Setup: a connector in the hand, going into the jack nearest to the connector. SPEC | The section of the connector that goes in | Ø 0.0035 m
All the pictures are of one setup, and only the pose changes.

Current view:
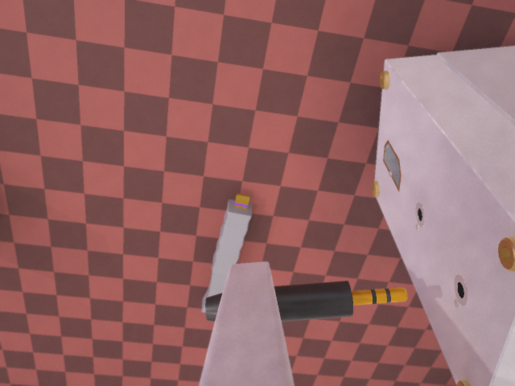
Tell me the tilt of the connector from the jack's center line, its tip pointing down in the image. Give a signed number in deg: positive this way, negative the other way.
0
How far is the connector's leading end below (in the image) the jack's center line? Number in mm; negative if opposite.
0.0
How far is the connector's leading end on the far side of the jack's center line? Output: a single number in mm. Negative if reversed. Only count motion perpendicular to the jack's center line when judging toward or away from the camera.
0.0
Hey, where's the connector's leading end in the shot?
(405, 294)
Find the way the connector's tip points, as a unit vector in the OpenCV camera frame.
[1.00, -0.08, -0.03]
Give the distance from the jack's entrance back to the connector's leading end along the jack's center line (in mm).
13.5

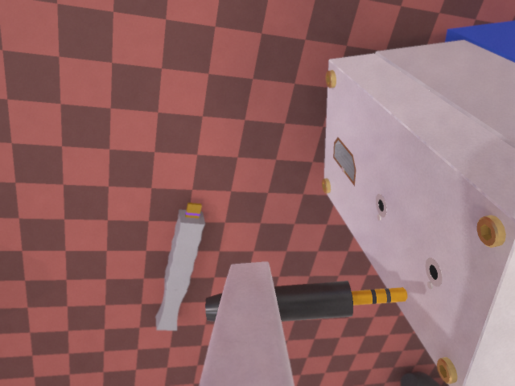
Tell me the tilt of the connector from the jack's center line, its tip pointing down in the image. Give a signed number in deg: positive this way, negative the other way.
8
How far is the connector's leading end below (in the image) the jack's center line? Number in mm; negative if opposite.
3.8
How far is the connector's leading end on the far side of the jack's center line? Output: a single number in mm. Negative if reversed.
-3.1
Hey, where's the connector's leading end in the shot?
(405, 294)
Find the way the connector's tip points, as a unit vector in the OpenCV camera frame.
[1.00, -0.08, -0.03]
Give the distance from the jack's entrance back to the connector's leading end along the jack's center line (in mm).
10.5

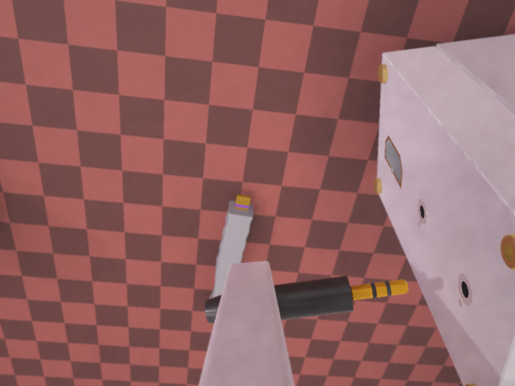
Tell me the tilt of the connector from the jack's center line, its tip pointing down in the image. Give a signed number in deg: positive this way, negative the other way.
-2
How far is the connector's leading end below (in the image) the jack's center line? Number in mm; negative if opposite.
-2.1
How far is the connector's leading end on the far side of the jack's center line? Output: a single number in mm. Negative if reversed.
2.0
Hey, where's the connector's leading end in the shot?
(406, 286)
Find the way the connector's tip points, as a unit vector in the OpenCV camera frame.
[0.99, -0.14, -0.07]
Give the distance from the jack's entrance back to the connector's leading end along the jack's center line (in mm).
12.8

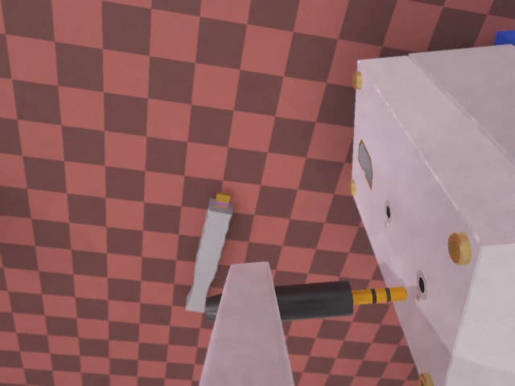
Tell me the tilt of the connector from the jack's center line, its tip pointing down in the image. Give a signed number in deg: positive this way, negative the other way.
0
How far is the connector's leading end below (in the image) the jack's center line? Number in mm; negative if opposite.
1.7
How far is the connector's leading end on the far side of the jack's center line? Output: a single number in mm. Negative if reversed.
-2.1
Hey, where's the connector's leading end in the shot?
(405, 293)
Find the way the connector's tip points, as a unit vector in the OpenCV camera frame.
[1.00, -0.09, -0.02]
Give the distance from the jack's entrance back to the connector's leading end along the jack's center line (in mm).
4.9

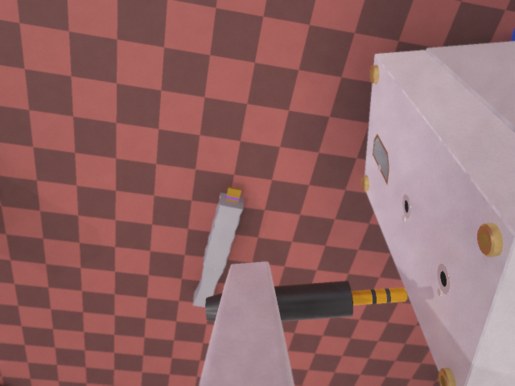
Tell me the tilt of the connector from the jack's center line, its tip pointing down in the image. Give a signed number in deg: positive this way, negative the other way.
0
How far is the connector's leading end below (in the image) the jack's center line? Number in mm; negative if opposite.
3.1
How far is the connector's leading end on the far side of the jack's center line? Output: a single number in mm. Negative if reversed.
-0.9
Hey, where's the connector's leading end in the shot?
(405, 294)
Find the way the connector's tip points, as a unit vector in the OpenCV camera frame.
[1.00, -0.08, -0.03]
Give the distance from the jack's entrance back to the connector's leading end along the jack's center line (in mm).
10.1

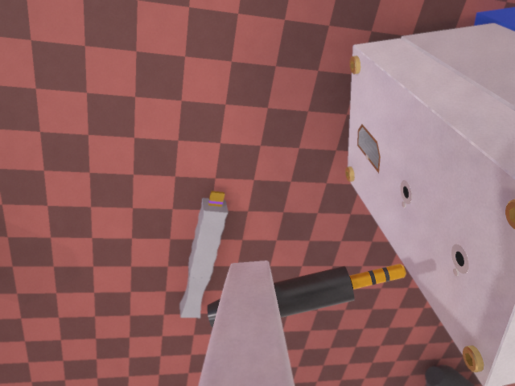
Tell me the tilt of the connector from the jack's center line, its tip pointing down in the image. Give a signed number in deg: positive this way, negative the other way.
-2
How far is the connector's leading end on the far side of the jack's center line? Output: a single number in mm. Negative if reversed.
-1.7
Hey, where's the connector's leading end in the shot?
(403, 270)
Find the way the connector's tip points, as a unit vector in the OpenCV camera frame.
[0.97, -0.24, -0.03]
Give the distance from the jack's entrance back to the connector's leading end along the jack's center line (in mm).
15.8

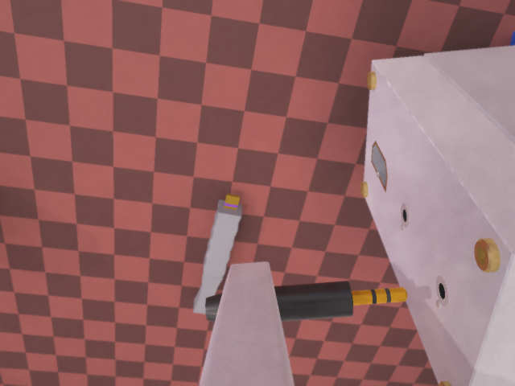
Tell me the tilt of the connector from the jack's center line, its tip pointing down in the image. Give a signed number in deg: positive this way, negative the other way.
0
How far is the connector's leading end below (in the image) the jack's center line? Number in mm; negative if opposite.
0.1
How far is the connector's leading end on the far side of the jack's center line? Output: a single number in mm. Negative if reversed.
0.1
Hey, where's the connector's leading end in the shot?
(405, 294)
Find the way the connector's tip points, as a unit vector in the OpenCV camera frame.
[1.00, -0.08, -0.03]
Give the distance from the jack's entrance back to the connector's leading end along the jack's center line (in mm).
8.9

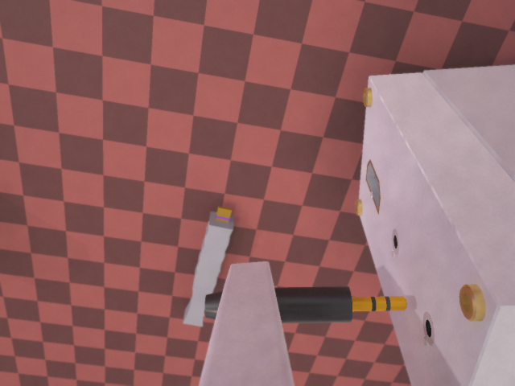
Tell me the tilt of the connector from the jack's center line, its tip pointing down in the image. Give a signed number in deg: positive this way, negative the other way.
1
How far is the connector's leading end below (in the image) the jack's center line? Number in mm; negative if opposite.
-6.0
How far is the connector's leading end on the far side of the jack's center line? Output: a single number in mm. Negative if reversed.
4.5
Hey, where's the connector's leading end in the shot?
(405, 303)
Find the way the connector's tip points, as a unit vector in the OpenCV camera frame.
[1.00, -0.02, -0.03]
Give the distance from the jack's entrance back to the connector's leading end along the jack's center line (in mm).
3.3
